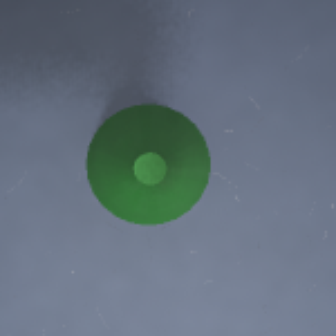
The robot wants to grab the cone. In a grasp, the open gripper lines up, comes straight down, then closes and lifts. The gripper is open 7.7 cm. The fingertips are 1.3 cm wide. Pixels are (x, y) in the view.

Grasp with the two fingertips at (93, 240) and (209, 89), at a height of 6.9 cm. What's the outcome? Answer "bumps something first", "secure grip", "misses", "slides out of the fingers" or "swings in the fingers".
secure grip
